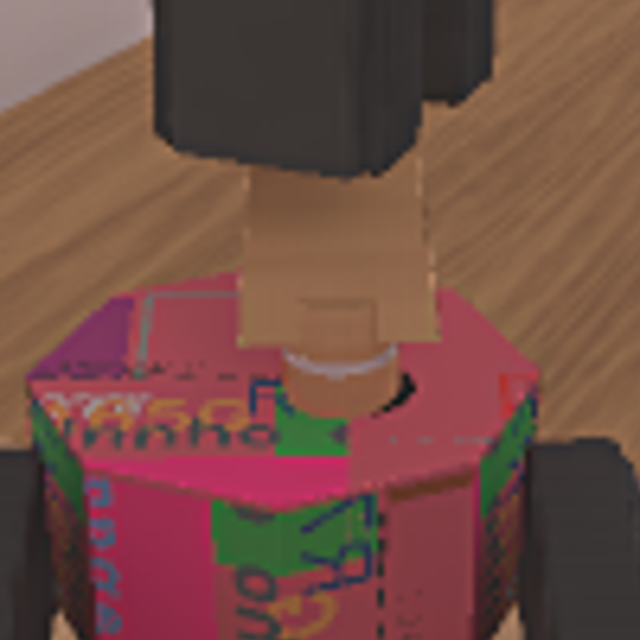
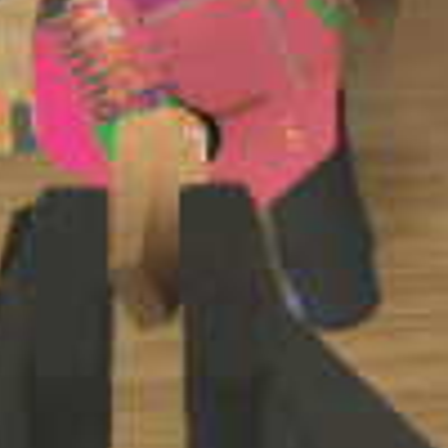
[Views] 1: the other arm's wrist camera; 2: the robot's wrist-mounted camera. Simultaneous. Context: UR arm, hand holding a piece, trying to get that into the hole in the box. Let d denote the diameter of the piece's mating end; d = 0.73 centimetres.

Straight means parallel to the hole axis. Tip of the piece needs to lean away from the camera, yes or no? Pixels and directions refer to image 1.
No
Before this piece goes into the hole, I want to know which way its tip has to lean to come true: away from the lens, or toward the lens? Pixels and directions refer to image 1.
Toward the lens
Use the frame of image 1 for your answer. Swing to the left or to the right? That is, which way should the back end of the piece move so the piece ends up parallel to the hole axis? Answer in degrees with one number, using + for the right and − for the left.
1
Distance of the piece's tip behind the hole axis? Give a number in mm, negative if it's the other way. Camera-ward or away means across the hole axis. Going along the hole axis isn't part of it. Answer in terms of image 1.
-1.0
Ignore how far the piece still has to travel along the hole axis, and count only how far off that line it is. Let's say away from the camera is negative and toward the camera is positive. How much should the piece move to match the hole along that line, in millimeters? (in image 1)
-1.0 mm
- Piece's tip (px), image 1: [341, 389]
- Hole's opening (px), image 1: [355, 386]
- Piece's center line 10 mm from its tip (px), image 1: [336, 251]
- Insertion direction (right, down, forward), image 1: [0.01, 0.86, 0.51]
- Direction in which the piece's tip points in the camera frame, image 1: [0.03, 0.83, 0.56]
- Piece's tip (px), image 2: [172, 136]
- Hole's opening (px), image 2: [184, 138]
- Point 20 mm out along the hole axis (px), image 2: [177, 248]
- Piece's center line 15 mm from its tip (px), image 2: [155, 217]
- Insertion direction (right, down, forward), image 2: [0.04, -0.58, 0.81]
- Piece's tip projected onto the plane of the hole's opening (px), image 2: [173, 134]
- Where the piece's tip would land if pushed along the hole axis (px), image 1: [341, 394]
